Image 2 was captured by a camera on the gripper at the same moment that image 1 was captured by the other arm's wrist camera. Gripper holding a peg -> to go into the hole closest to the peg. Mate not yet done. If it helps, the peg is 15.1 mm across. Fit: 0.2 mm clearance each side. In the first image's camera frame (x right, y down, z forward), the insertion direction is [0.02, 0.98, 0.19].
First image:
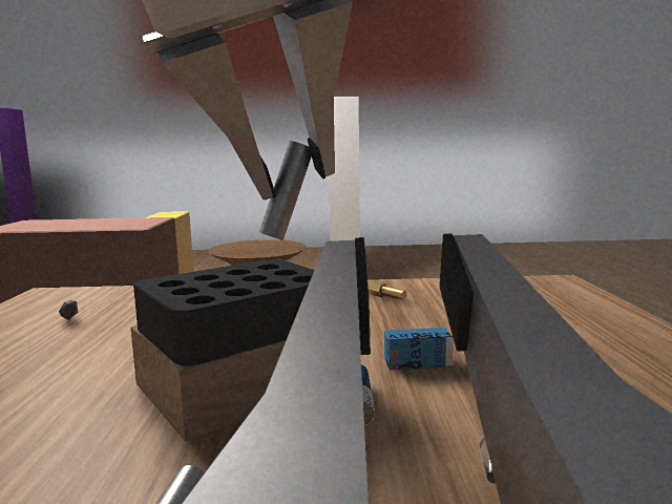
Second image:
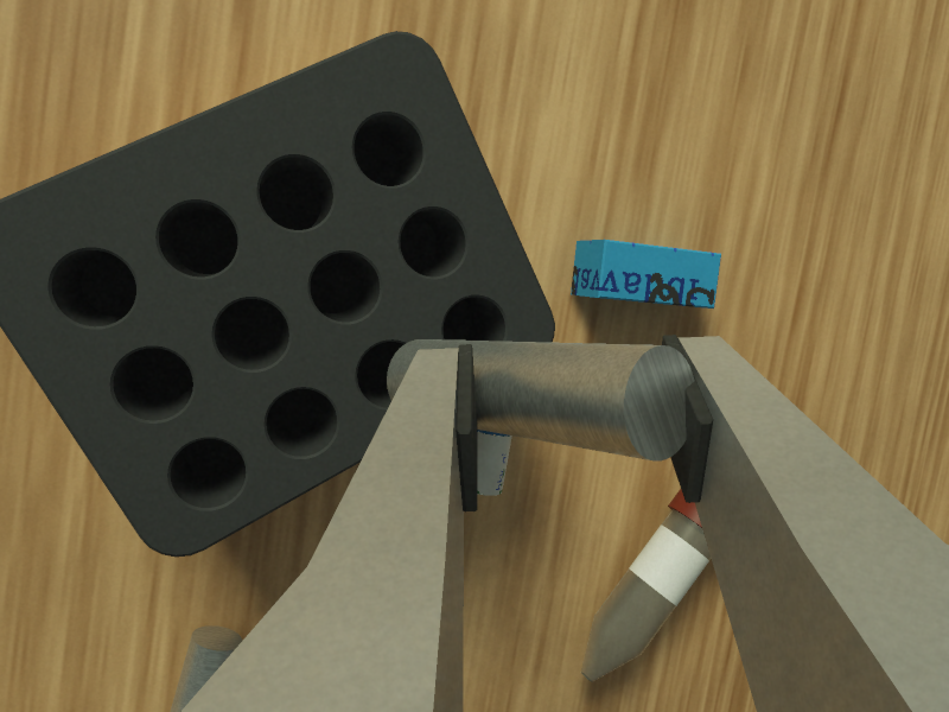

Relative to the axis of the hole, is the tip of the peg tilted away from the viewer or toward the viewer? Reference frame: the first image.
Toward
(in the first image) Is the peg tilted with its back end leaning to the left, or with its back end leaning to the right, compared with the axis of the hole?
Right
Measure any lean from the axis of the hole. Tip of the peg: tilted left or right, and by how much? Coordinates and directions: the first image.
Left by 21°
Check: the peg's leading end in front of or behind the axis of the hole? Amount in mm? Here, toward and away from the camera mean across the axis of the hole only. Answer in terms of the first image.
Behind, 4 mm
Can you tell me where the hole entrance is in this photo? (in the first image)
(273, 285)
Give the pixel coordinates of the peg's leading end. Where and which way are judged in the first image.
(271, 236)
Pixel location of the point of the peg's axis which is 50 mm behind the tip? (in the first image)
(298, 155)
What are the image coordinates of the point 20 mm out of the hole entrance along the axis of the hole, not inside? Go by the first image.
(271, 252)
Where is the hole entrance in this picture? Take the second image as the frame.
(391, 375)
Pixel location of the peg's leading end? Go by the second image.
(420, 378)
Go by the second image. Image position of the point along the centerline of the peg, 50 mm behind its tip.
(625, 399)
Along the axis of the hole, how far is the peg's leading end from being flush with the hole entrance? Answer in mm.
29 mm
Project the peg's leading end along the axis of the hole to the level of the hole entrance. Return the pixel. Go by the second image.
(392, 358)
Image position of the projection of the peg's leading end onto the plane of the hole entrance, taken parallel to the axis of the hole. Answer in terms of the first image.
(273, 283)
